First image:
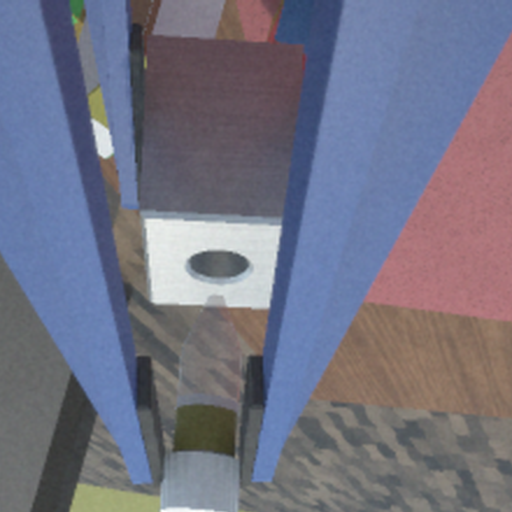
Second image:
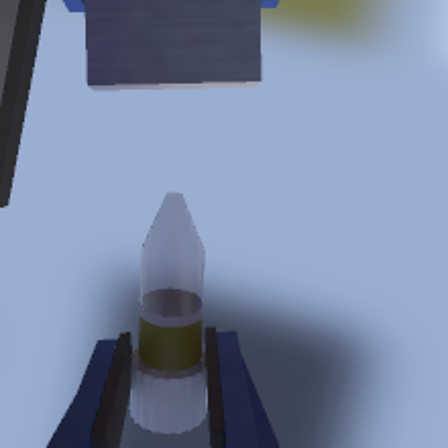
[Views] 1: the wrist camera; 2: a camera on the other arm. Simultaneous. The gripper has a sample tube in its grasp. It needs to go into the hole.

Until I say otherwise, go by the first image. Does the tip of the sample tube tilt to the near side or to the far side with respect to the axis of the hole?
near side
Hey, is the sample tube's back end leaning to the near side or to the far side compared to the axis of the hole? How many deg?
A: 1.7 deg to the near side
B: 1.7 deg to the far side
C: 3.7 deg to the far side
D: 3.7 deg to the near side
C
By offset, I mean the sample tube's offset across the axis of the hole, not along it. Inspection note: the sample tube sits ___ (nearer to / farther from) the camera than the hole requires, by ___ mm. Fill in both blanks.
Nearer to, 26 mm
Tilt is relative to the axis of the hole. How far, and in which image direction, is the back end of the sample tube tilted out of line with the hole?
3.0° to the left
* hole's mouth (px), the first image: (218, 268)
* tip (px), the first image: (216, 297)
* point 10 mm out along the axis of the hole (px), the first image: (217, 305)
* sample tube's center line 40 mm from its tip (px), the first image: (201, 483)
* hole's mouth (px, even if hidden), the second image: (176, 82)
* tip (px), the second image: (174, 194)
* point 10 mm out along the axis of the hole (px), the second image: (177, 124)
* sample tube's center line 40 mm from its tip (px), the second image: (169, 380)
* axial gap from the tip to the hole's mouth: 21 mm
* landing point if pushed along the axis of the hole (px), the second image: (172, 91)
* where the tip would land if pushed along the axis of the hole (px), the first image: (219, 207)
